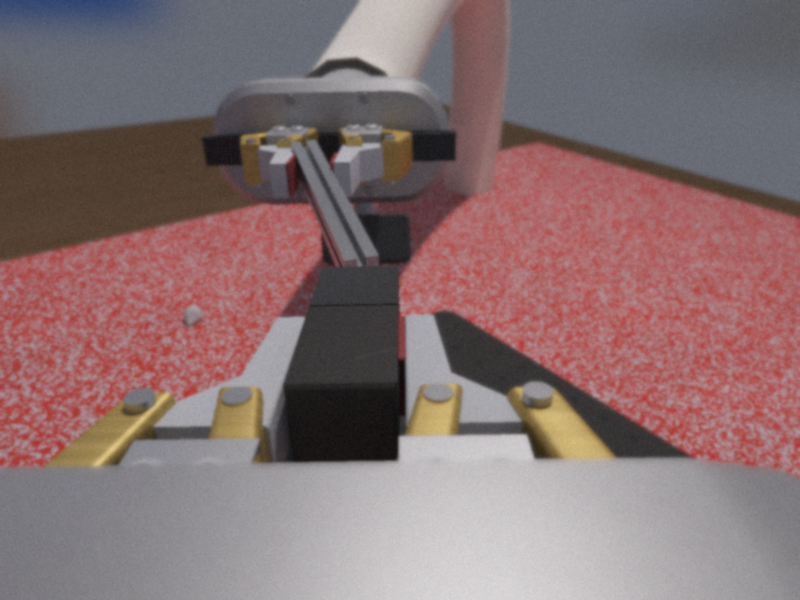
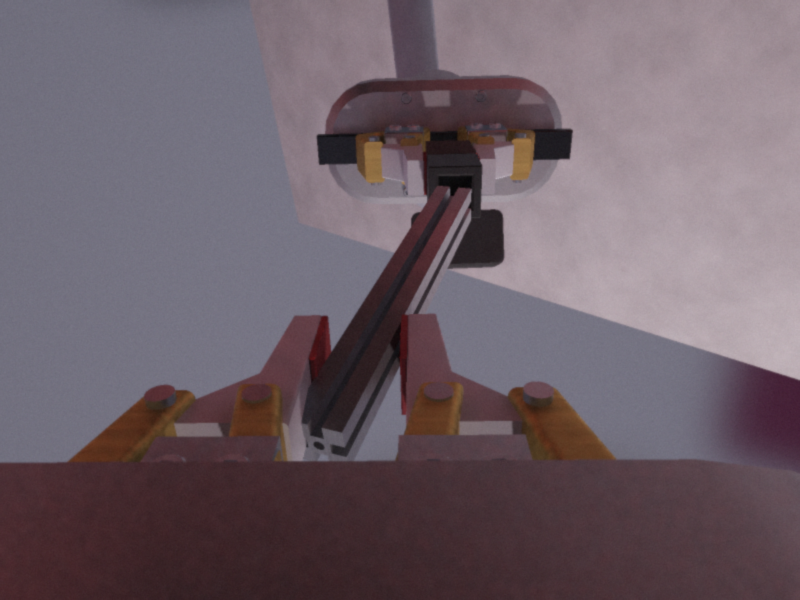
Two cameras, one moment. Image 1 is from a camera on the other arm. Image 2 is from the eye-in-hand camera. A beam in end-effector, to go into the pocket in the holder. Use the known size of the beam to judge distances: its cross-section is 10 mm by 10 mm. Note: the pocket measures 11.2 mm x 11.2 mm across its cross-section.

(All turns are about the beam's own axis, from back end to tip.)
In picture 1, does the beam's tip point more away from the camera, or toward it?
Toward
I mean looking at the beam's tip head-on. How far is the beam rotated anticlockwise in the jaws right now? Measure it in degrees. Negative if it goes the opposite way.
-2
